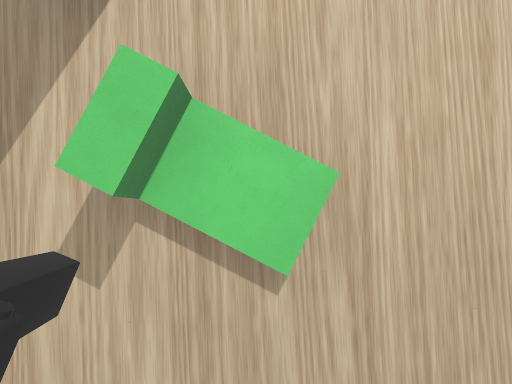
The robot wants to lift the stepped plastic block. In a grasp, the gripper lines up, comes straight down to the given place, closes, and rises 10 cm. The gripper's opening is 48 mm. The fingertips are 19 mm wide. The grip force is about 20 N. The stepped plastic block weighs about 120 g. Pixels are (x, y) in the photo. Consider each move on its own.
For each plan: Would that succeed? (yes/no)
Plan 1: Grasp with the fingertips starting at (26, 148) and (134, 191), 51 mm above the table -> no
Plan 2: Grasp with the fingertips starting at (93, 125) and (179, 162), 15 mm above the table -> yes
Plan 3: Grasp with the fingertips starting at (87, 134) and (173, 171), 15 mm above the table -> yes
